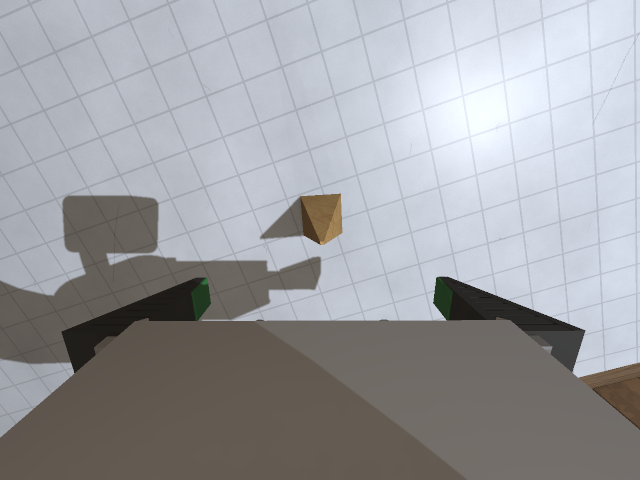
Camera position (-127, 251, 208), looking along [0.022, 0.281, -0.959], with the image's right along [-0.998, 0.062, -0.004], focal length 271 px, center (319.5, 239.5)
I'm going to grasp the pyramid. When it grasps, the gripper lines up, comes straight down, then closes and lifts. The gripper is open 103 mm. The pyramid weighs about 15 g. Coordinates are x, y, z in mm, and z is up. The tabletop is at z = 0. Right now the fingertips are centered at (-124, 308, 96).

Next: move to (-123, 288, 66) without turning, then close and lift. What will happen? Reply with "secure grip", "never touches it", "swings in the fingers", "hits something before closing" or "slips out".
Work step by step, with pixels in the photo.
Open fingertips: (222, 233) and (412, 232)
Their height above the table: 66 mm
Way in: clear.
The fingers overlap it by 9 mm from their tips.
Width at the pads: 5 mm
Once gripped, the pads press on it about 10° from head-on.
Weight: about 15 g
Center of mass: (321, 220), 0 mm horizontally from the middle of where it's gripped
The pads can hold that.
Answer: secure grip

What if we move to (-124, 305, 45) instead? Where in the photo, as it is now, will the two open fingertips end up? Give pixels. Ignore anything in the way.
(239, 249) and (402, 248)

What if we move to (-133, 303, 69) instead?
(243, 259) and (432, 258)

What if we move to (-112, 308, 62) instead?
(212, 265) and (390, 264)

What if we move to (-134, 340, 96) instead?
(240, 348) and (450, 348)
